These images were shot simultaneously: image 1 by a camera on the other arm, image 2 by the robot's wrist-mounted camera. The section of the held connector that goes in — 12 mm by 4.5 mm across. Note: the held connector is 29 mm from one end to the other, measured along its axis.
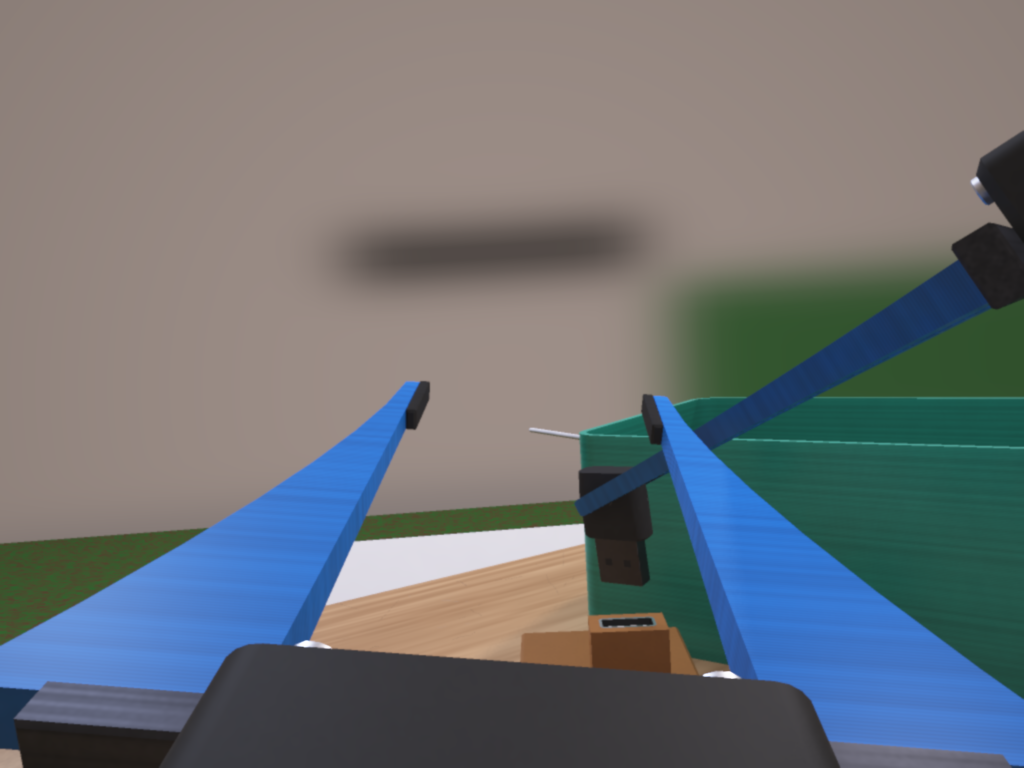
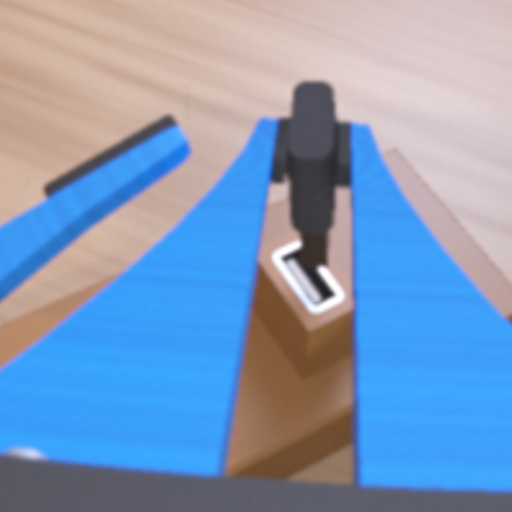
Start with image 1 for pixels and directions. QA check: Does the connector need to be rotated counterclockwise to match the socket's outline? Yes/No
Yes
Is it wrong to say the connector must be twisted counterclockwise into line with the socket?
No
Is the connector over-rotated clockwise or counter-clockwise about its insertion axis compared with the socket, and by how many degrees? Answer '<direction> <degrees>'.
clockwise 35
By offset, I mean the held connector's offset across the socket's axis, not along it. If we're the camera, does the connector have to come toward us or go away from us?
toward us
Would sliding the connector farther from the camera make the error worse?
Yes
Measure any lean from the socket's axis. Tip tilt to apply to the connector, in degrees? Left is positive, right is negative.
+5°
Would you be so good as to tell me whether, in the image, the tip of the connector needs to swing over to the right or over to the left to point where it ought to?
It needs to swing 5° over to the left.
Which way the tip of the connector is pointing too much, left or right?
It points too much to the right.
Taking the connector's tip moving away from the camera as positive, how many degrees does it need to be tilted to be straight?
-3°
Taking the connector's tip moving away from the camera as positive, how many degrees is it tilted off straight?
3°
